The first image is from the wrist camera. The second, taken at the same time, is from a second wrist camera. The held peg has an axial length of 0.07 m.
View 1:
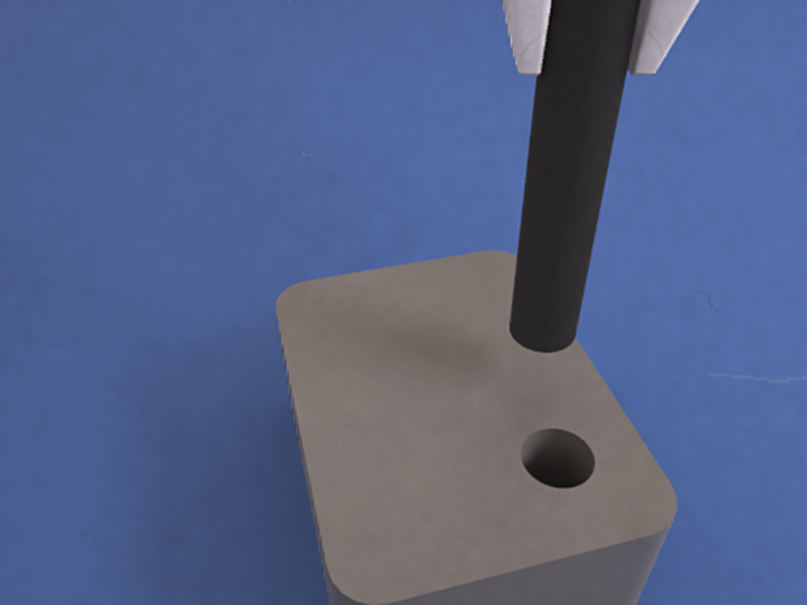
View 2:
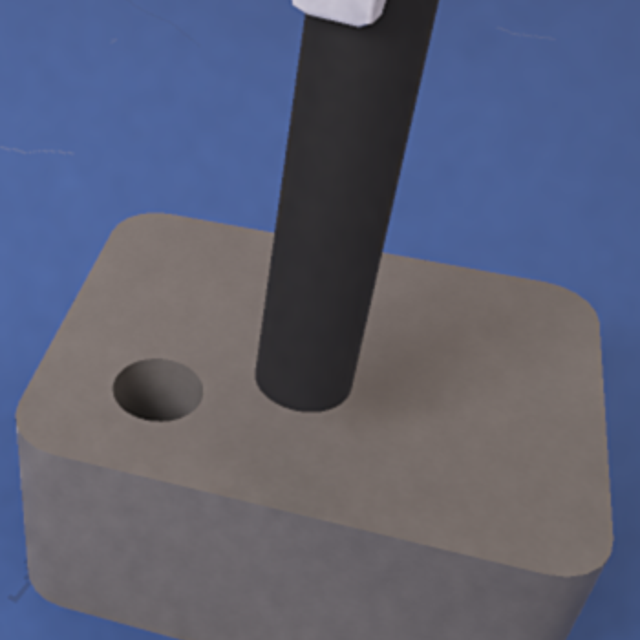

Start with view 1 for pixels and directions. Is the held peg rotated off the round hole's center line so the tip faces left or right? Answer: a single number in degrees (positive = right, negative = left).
+1

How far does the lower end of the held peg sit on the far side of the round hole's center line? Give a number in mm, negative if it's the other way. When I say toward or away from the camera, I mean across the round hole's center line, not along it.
+16.8

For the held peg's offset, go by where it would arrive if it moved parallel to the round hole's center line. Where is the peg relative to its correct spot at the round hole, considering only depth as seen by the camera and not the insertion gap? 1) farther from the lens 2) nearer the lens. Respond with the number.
1

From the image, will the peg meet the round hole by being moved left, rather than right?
No

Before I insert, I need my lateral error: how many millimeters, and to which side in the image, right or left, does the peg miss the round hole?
6.1 mm, left
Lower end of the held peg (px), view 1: (542, 329)
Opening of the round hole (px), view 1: (557, 457)
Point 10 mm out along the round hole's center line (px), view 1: (567, 414)
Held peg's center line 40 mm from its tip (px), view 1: (577, 97)
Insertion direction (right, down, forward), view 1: [0.00, 0.76, 0.66]
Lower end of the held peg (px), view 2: (303, 378)
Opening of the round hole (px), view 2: (157, 389)
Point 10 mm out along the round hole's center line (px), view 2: (160, 328)
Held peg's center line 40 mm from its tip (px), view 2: (365, 38)
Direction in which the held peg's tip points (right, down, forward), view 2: [-0.01, 0.76, 0.65]
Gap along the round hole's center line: 10.2 mm
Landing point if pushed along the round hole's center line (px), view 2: (292, 441)
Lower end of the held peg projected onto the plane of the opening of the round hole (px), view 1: (535, 372)
